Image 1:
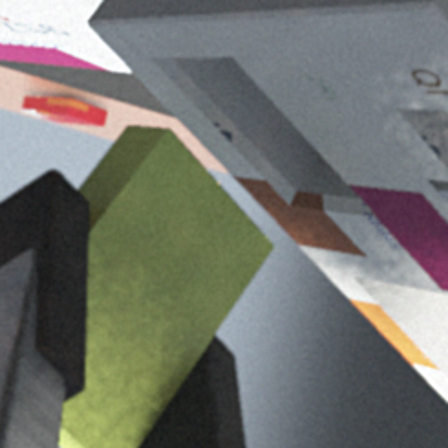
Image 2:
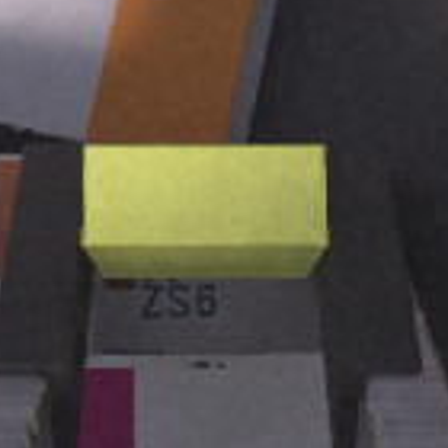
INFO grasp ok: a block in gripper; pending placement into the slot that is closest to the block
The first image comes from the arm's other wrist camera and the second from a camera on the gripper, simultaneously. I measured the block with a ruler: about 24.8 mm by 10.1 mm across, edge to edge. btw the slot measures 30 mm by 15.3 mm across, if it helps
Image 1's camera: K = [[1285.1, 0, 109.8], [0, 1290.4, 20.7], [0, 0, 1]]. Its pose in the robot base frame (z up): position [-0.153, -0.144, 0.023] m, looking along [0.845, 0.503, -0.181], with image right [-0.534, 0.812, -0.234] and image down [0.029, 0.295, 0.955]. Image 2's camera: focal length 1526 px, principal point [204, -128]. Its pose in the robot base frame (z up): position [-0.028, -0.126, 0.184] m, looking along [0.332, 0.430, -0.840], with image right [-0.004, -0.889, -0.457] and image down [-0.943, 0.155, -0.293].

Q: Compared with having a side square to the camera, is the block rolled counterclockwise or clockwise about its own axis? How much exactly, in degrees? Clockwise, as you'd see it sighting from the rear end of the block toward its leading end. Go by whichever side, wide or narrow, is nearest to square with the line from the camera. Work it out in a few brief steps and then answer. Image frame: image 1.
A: Across its leading end, its midline runs from [149, 124] to [253, 240]
Square to the camera, that would run from [131, 130] to [275, 238]
So it's rolled about 32° clockwise
So: 32° clockwise

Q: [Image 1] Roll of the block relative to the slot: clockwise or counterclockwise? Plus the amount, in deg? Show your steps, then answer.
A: Across its leading end, its midline runs from [149, 124] to [253, 240]
Matched to the slot, that would run from [148, 124] to [253, 240]
So it's rolled about 0°
So: 0°

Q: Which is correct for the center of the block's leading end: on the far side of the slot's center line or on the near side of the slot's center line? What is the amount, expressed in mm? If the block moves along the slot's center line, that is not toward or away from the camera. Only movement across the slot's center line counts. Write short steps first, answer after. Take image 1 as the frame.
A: Leading end at [202, 183], slot at [263, 137]
Gap along the axis ≈ 8.9 mm
Pushed straight in, it lands at [235, 134]
Its miss has a component of 13.0 px to the far side
Scale that way ≈ 2.63 px/mm
Offset = 13.0 / 2.63 = 4.9 mm
So: 4.9 mm to the far side

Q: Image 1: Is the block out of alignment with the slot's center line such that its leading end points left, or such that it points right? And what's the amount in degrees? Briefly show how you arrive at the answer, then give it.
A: Leading end at [202, 183]
20 mm back along its center line: [119, 298]
If it were straight, that would be at [123, 302]
The difference has a component of 6.0 px left
At about 7.56 px/mm, that's 6.0 / 7.56 = 0.8 mm
Its rear end leans asin(0.8 / 20) = 2° that way, so its leading end points right
So: 2° right
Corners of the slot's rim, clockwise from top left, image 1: [164, 65], [231, 65], [363, 209], [290, 199]
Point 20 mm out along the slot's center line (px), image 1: [186, 255]
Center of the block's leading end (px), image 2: [204, 237]
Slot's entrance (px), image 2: [206, 292]
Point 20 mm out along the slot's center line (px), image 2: [199, 280]
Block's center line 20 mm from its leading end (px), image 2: [204, 217]
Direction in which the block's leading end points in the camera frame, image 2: [0.00, 0.34, 0.94]
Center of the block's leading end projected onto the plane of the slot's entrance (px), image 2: [207, 244]
